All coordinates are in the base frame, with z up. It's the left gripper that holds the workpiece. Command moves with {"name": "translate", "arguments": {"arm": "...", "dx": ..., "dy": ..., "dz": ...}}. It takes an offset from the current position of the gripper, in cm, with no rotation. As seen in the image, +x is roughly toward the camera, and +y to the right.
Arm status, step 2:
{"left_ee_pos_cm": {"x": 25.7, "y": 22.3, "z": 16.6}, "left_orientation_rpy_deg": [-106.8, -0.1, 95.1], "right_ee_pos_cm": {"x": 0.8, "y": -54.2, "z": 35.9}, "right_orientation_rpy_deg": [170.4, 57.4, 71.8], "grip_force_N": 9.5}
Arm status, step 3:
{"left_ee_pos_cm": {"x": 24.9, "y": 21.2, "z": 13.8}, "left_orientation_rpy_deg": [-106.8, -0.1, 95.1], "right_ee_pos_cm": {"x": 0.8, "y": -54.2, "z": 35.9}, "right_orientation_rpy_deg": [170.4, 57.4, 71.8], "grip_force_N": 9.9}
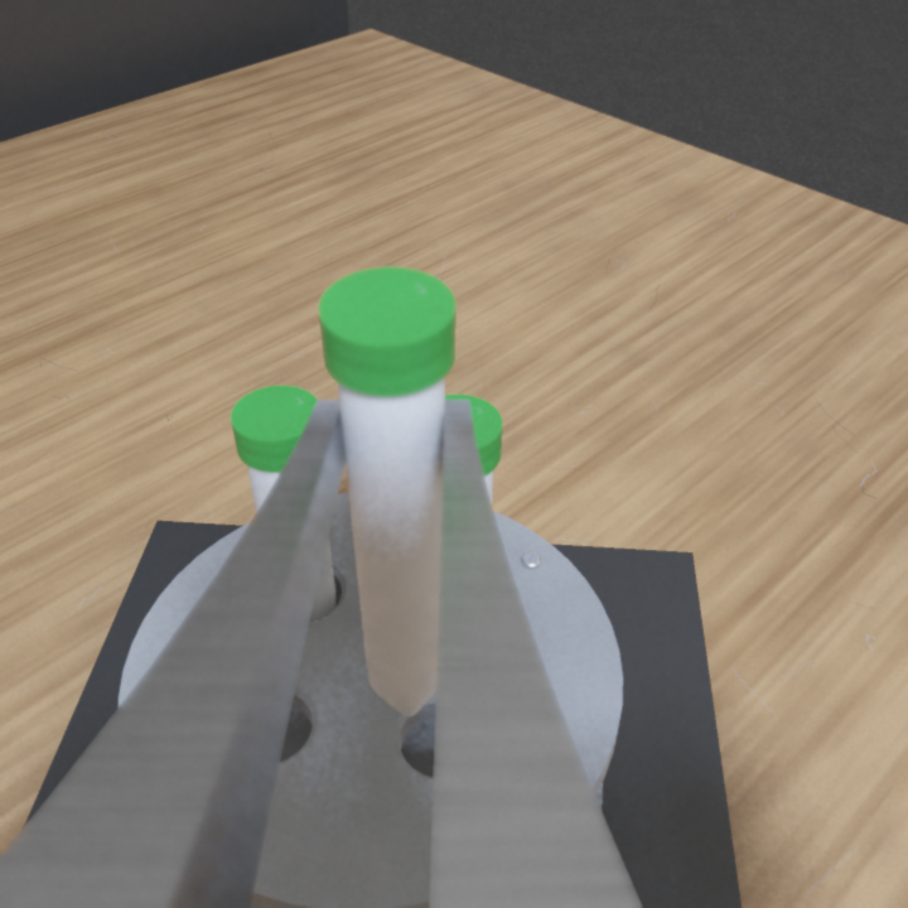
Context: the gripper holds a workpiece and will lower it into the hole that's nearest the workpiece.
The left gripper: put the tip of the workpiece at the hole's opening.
{"name": "translate", "arguments": {"arm": "left", "dx": -0.1, "dy": 0.7, "dz": -1.0}}
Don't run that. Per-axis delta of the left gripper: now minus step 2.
{"x": -0.8, "y": -1.1, "z": -2.8}
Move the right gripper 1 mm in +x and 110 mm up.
{"name": "translate", "arguments": {"arm": "right", "dx": 0.1, "dy": 0.0, "dz": 11.0}}
